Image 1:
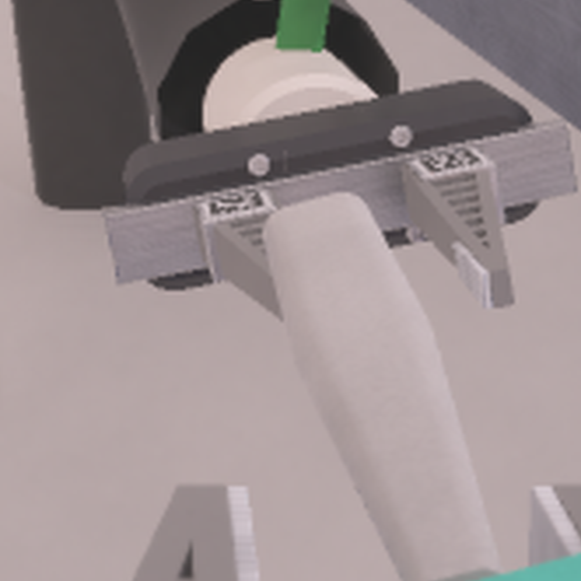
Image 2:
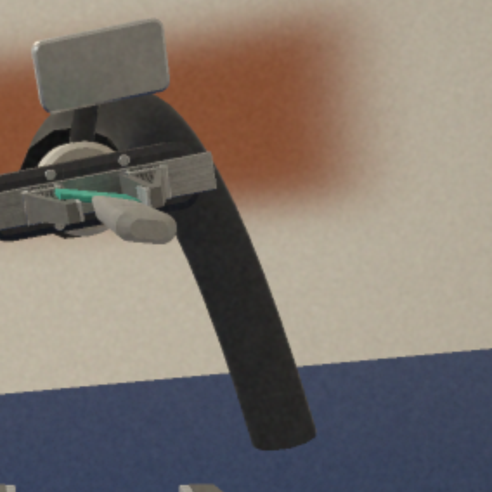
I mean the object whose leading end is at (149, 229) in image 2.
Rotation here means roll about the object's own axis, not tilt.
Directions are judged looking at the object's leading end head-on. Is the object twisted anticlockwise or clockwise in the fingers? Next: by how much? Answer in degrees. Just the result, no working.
16 degrees clockwise
